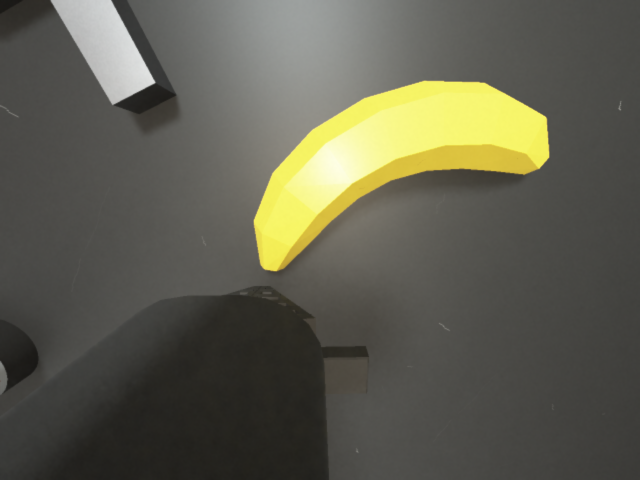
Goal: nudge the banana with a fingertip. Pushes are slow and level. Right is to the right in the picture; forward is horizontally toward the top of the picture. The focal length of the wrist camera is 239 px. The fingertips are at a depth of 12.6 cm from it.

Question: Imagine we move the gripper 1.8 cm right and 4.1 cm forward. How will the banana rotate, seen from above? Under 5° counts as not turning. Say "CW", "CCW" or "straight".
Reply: CW

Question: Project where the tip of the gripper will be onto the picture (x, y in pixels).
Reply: [293, 220]

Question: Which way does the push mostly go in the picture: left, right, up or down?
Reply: up

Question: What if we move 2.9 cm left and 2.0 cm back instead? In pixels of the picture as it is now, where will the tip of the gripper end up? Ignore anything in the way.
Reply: [211, 330]
